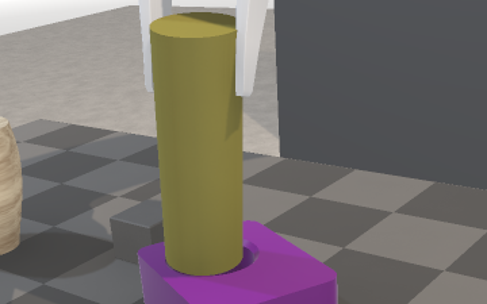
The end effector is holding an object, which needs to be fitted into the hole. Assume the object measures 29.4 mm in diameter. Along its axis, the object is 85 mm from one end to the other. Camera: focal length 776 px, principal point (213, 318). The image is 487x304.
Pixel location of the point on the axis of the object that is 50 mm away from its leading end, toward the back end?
(199, 129)

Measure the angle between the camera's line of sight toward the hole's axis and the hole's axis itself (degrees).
65°

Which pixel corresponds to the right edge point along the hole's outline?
(253, 251)

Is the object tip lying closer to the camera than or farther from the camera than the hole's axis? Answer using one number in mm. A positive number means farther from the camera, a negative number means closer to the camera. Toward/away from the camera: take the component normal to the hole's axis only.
-3.4

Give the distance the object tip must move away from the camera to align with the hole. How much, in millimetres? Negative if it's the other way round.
+3.4

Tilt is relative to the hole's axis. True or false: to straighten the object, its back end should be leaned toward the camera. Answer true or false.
false

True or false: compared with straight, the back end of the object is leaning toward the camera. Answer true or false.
true

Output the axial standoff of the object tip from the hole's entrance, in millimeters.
2.0 mm

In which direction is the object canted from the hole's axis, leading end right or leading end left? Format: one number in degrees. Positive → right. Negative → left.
-3

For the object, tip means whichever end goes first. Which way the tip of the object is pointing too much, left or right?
It points too much to the left.

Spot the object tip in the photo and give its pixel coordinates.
(204, 254)

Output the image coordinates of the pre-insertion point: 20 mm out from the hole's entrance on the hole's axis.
(207, 206)

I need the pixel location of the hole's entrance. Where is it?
(212, 255)

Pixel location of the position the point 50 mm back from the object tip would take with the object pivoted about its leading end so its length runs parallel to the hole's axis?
(191, 124)

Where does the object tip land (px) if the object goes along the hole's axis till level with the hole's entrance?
(204, 259)
